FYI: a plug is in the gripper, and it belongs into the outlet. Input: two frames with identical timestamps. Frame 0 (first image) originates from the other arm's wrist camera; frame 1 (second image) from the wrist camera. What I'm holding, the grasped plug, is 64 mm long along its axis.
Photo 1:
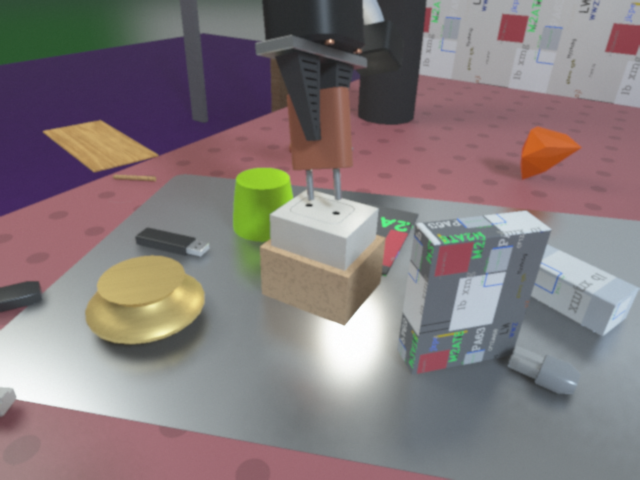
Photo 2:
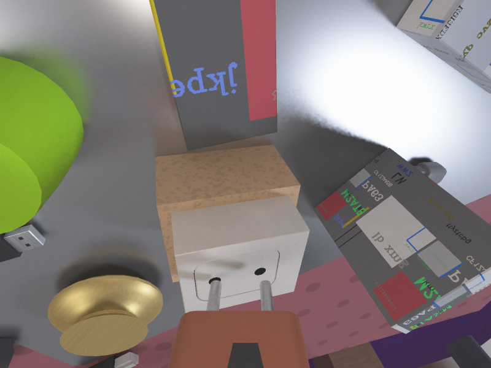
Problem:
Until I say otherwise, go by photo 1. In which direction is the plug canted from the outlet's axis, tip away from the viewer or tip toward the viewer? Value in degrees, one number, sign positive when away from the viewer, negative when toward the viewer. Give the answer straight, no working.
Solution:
-20.9
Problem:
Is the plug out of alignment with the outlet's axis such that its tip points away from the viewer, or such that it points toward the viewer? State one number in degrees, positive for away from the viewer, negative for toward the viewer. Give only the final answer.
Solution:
-20.9
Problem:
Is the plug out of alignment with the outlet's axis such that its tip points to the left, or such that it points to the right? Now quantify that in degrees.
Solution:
right, 5.9°
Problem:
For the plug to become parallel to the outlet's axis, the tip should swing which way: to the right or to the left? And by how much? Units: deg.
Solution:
left, 5.9°
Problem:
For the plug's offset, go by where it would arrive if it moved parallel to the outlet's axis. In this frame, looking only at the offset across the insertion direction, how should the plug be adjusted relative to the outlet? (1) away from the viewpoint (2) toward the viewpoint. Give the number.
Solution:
2
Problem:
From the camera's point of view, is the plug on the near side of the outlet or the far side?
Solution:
The far side.
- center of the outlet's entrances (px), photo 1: (322, 209)
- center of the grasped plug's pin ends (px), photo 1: (324, 200)
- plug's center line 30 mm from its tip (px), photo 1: (321, 150)
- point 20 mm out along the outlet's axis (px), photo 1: (323, 178)
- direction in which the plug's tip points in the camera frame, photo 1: [0.07, 0.98, 0.17]
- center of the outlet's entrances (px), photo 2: (237, 276)
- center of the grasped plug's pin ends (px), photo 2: (240, 283)
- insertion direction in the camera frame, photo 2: [-0.26, -0.60, 0.76]
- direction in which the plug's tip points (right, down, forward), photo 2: [0.00, -0.38, 0.92]
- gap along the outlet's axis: 5.0 mm
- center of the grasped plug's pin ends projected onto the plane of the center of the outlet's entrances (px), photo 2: (237, 272)
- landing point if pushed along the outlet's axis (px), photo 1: (324, 207)
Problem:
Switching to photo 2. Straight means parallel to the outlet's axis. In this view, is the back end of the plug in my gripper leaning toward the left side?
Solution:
Yes
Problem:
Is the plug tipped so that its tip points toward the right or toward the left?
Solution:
Its tip points toward the right.
